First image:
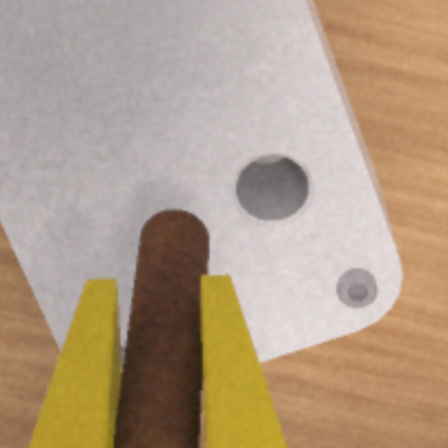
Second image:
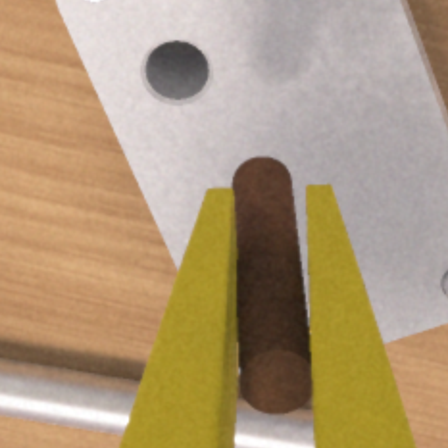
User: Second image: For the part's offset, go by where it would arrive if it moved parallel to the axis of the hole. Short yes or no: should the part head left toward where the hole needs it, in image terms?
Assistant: Yes

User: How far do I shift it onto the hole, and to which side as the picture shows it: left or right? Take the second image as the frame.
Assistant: 11.1 mm to the left

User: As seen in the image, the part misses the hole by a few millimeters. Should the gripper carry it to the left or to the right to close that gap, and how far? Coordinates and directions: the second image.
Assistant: To the left, 11.1 mm

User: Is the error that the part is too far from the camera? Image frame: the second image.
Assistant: Yes

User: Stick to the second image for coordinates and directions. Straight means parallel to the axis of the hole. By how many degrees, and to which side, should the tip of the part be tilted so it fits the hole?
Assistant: 2.6° to the right

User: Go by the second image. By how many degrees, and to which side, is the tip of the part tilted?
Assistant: 2.6° to the left
